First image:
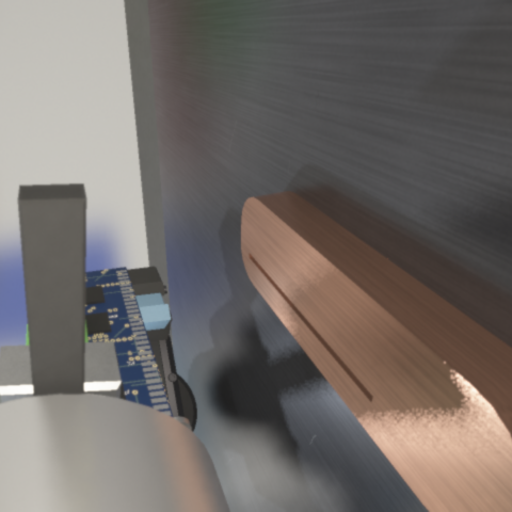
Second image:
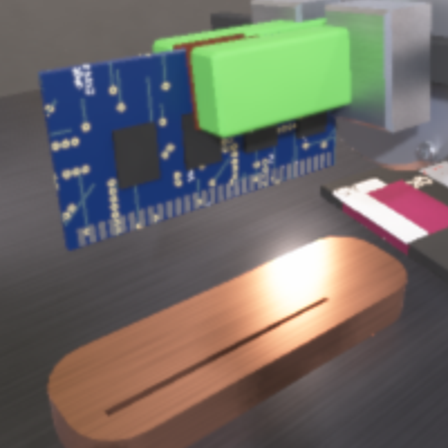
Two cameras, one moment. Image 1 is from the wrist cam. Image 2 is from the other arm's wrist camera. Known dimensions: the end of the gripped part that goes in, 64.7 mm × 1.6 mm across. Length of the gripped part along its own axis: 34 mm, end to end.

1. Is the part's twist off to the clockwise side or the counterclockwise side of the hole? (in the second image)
clockwise

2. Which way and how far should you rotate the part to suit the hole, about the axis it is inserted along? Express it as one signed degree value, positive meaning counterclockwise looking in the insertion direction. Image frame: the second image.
+2°

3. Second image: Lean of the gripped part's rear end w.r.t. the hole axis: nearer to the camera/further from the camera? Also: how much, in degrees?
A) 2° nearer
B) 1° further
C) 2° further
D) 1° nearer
C

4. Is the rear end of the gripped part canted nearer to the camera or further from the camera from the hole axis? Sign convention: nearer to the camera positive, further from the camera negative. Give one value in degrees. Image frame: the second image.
-2

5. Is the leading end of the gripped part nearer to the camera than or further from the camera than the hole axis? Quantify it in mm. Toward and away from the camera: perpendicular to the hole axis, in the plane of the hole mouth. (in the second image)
1.9 mm nearer

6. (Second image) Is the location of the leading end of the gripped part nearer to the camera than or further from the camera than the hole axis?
nearer
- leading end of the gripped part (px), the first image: [145, 328]
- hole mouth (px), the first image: [296, 310]
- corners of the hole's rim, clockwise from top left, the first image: [250, 253], [370, 393], [369, 400], [249, 258]
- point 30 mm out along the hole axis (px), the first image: [191, 327]
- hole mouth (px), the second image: [230, 348]
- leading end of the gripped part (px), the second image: [217, 201]
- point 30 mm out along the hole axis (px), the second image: [229, 246]
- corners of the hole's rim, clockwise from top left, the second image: [107, 409], [322, 297], [327, 301], [111, 414]
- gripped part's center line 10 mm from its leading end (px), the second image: [215, 158]
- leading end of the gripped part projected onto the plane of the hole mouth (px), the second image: [220, 354]
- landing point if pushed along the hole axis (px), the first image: [291, 304]

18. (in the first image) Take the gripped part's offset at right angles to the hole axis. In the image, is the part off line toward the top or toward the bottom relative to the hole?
Toward the top

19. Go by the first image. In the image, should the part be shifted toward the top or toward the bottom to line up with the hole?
Toward the bottom
